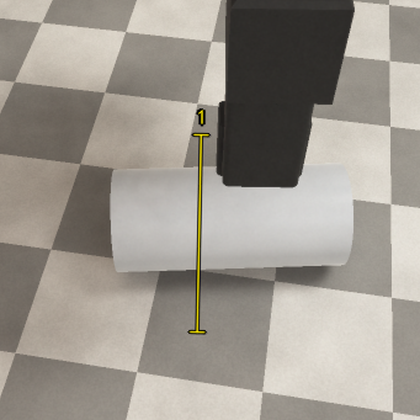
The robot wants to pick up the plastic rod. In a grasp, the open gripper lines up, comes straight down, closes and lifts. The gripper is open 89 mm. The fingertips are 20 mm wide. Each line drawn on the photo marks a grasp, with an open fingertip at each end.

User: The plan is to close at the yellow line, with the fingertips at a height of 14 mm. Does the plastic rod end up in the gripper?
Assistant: Yes.
